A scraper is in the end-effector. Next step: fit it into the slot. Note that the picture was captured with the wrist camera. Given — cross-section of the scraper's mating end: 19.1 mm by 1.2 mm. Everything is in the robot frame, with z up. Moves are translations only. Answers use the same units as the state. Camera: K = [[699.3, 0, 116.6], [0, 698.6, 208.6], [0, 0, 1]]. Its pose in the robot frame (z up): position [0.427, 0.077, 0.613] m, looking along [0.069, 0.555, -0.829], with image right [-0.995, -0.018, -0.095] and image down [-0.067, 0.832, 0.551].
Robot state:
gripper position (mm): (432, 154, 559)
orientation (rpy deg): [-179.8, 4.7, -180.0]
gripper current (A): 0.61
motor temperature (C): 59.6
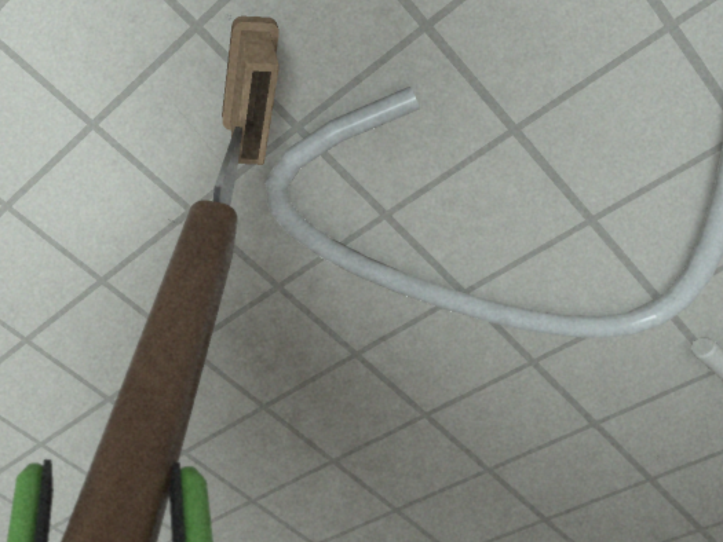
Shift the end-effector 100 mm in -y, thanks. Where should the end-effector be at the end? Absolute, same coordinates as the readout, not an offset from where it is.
(432, 54, 559)
